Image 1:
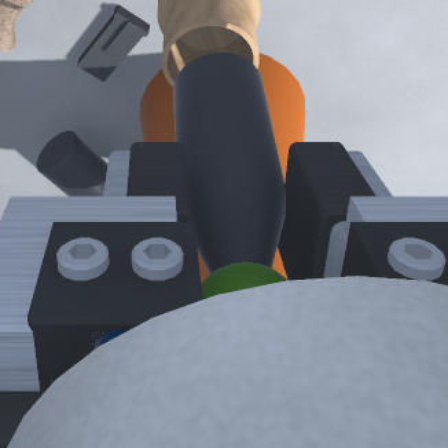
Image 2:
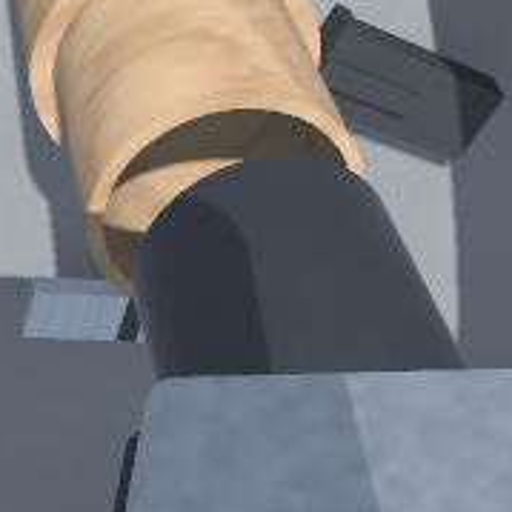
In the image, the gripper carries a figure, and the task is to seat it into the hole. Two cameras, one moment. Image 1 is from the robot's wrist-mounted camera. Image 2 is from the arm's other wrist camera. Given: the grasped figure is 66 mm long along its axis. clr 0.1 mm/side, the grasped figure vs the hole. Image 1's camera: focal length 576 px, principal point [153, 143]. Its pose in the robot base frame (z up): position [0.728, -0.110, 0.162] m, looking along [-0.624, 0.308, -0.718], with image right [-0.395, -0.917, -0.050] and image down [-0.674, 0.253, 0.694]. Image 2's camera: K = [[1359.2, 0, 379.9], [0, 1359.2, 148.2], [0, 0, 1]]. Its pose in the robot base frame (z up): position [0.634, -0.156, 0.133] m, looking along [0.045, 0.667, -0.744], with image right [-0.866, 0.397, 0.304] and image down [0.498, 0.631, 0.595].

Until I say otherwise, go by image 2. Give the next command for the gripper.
Tilt the figure's back end 3° further from the camera, pivoting on its leading end. Shift the figure 1.2 mm to the left and 1.4 mm further from the camera. Then guide it straight in.
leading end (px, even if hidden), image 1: [217, 87]
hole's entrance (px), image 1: [210, 63]
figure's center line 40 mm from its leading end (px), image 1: [235, 231]
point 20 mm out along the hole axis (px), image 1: [212, 120]
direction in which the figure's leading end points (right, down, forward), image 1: [0.00, -0.70, 0.72]
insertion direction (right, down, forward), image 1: [0.05, -0.69, 0.72]
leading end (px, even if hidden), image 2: [264, 261]
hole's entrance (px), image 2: [230, 211]
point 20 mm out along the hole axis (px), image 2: [294, 394]
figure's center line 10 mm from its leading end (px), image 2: [298, 350]
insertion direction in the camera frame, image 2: [-0.30, -0.59, 0.74]
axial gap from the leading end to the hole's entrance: 8.0 mm
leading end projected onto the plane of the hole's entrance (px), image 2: [239, 194]
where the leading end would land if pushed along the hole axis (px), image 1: [216, 66]

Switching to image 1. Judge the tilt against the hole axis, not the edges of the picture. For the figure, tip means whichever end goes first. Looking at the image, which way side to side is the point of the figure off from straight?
Left
